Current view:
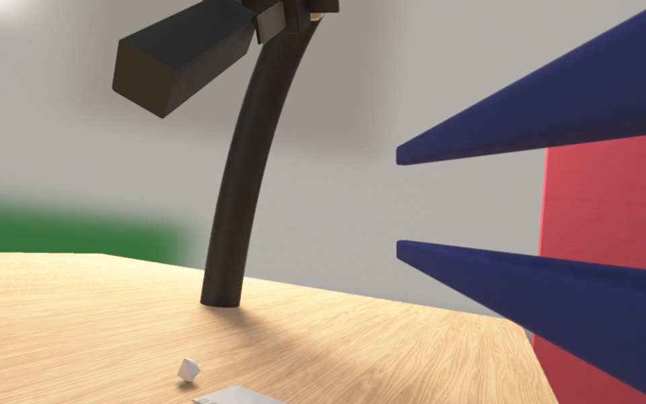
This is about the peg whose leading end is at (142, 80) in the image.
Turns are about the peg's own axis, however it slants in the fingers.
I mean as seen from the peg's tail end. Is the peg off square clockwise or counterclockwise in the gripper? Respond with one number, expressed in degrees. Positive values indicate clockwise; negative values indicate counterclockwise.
-31
